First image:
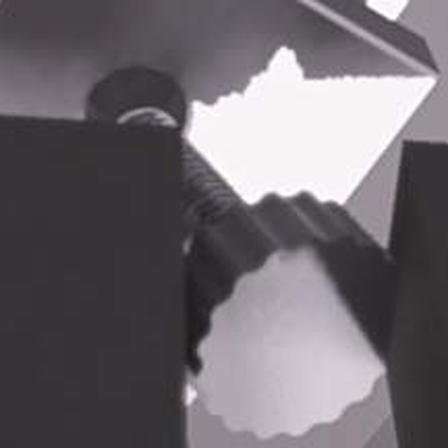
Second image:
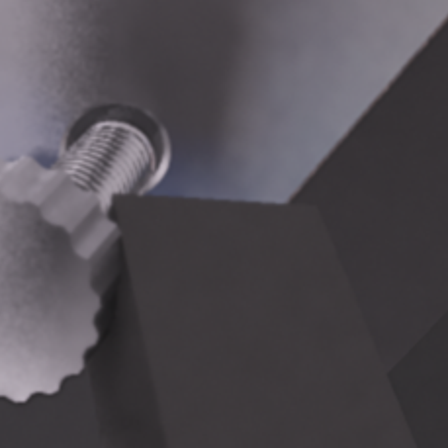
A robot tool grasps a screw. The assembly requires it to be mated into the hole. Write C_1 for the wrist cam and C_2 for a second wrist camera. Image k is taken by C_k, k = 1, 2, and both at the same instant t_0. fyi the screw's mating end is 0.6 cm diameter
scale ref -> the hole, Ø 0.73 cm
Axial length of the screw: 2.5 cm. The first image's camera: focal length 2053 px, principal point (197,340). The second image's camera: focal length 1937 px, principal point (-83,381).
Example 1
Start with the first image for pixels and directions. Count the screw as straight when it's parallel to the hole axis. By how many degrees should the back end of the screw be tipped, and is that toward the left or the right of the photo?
19°, toward the left.
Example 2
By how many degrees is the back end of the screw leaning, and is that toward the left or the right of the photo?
19°, toward the right.
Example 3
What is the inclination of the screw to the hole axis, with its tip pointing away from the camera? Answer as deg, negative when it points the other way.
-6
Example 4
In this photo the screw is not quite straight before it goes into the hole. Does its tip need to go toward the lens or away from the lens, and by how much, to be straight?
Away from the lens, 6°
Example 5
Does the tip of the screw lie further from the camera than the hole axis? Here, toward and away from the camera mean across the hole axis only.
Yes
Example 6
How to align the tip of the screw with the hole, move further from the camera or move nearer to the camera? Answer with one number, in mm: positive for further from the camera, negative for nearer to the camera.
-0.7
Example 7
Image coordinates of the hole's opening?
(136,116)
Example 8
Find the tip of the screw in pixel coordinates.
(138,144)
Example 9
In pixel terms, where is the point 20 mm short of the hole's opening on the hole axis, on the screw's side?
(160,262)
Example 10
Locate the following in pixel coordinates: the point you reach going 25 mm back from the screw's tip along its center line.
(304,338)
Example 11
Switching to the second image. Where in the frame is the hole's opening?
(114,151)
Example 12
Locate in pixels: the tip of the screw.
(117,158)
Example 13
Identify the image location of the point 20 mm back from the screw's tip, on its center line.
(18,265)
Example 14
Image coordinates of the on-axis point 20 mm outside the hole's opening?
(118,280)
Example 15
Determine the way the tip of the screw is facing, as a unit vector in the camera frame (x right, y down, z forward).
[0.40, -0.43, 0.81]
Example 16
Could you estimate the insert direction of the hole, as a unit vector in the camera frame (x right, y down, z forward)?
[0.07, -0.52, 0.85]
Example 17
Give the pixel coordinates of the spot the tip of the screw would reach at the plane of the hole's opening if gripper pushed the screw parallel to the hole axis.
(116,142)
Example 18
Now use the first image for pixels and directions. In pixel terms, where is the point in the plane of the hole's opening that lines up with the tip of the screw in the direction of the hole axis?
(135,126)
